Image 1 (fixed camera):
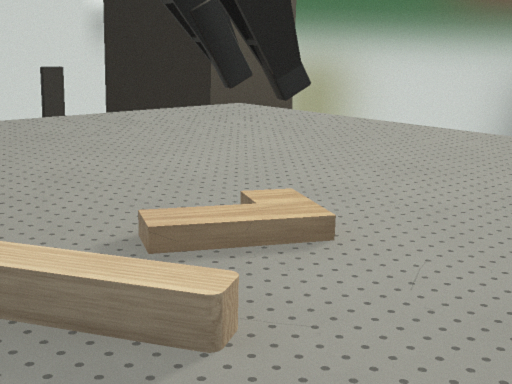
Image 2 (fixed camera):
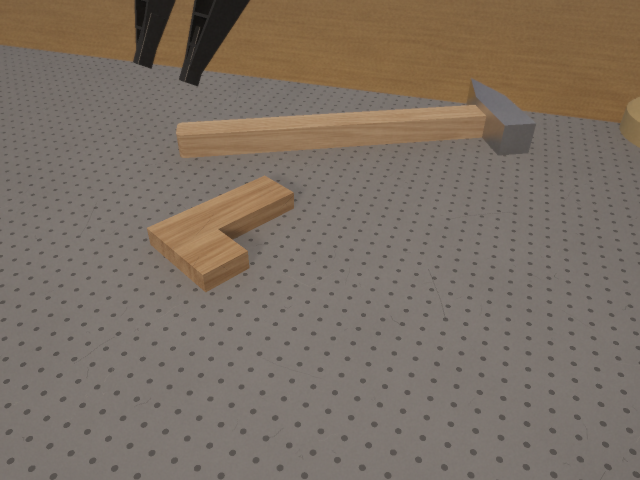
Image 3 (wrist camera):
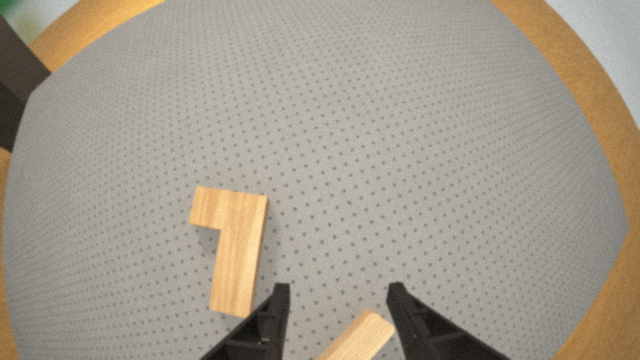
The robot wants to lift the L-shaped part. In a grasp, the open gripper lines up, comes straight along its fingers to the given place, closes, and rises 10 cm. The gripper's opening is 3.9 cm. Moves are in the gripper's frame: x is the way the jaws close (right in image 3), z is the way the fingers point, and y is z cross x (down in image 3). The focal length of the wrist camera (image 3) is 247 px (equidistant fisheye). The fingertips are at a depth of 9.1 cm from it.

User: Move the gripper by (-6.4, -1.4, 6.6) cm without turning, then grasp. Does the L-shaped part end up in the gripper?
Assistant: No.

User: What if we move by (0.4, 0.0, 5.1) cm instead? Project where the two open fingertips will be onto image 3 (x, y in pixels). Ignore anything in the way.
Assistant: (305, 241) and (371, 242)

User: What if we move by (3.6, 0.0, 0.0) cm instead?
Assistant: (378, 293) and (460, 284)
